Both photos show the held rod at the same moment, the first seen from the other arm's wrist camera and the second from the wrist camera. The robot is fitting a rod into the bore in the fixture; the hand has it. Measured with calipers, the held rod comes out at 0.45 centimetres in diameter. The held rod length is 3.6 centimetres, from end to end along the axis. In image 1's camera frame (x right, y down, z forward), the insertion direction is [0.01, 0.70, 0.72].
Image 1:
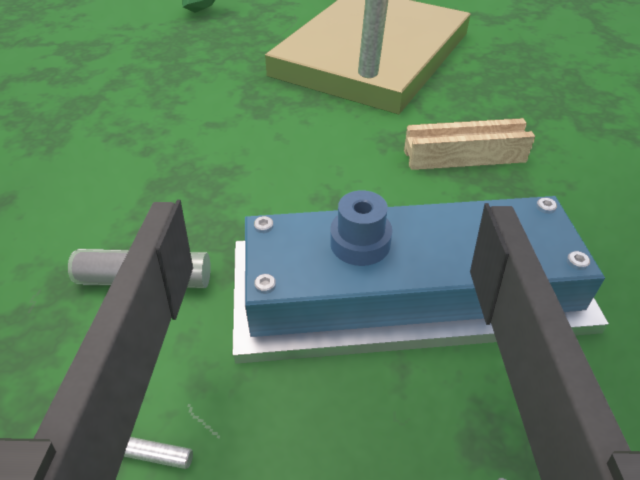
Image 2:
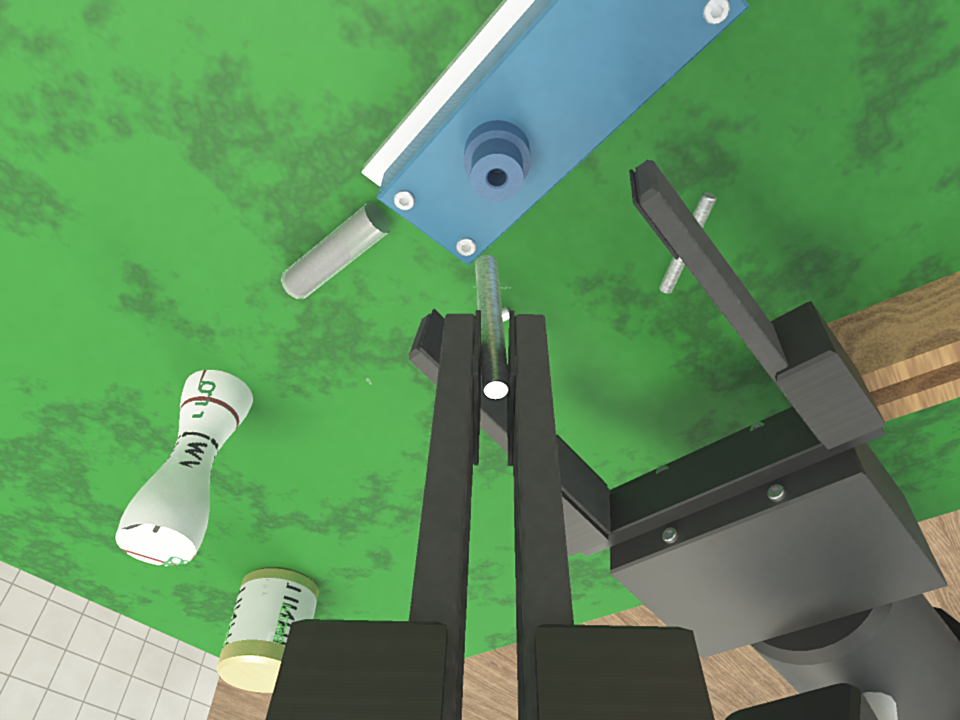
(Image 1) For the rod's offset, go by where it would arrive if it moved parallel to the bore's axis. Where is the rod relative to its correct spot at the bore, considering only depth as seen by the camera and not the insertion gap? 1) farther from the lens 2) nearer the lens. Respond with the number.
1
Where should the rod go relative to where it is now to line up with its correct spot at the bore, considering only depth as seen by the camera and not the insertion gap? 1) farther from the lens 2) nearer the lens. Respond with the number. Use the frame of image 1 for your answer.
2
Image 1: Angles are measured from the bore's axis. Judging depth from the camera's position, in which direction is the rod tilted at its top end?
Toward the camera's position
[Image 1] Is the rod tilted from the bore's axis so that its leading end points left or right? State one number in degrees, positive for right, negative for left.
-3.0
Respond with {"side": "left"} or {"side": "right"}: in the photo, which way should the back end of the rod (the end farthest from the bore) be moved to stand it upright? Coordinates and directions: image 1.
{"side": "left"}
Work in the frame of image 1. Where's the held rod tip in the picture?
(367, 73)
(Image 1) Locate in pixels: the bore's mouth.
(362, 206)
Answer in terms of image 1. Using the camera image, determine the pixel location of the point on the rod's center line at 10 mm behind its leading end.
(373, 29)
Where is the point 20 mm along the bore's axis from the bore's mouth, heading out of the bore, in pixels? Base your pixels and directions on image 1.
(367, 143)
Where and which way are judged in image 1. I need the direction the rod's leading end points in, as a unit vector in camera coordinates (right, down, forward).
[-0.04, 0.67, 0.74]
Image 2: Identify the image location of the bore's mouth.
(496, 178)
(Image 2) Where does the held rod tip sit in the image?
(486, 263)
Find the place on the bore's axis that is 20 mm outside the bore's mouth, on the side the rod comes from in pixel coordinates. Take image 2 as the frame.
(496, 223)
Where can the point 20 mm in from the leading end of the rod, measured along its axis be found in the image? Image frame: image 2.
(491, 327)
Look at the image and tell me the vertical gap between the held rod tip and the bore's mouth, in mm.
36.8
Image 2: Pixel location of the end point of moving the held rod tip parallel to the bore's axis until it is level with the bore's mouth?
(488, 174)
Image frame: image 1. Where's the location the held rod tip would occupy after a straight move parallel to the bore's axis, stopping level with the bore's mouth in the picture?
(359, 201)
